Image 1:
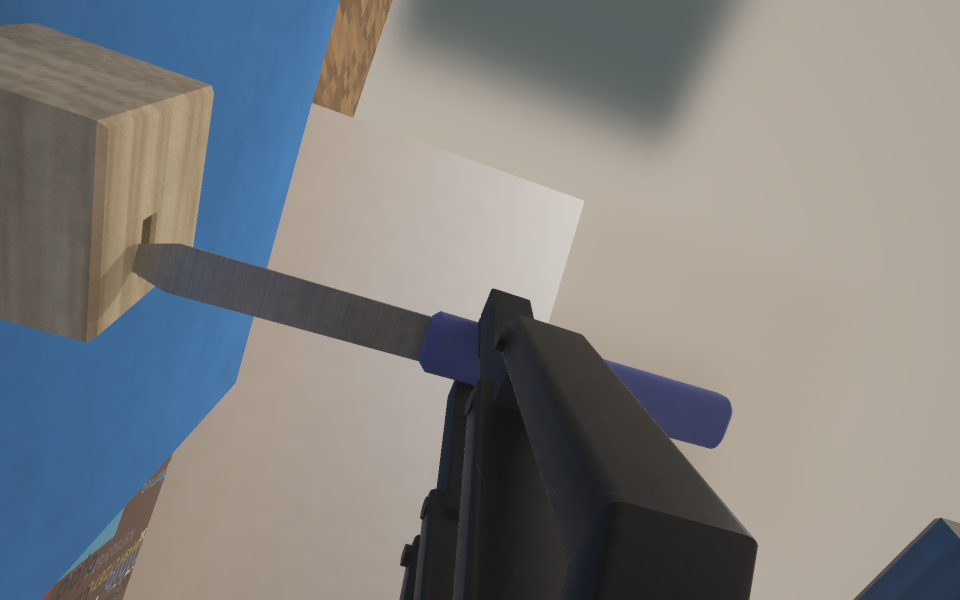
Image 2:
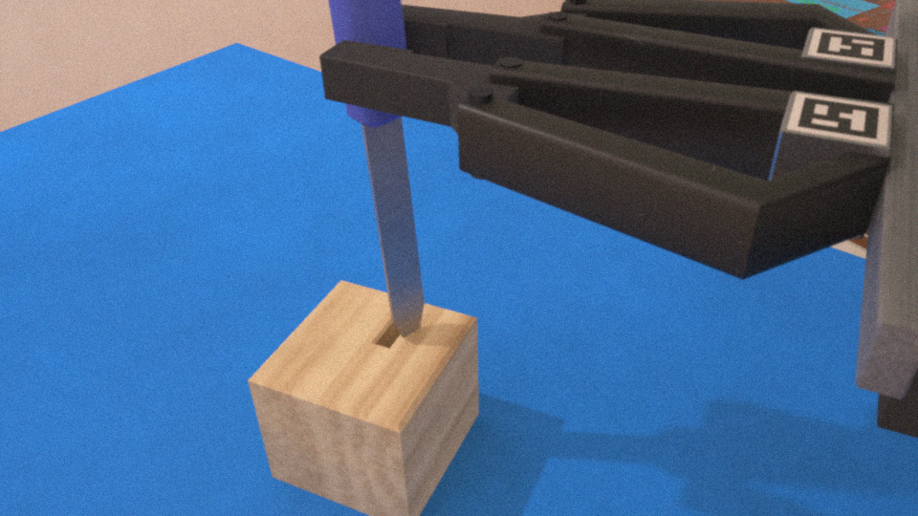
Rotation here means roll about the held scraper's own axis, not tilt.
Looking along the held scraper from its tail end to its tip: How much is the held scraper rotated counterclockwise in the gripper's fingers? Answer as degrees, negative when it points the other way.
-20.9
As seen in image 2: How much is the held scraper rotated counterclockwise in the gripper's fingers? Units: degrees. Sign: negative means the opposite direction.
-20.9
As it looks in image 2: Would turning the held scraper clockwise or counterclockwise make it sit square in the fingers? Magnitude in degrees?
Counterclockwise, 20.9°
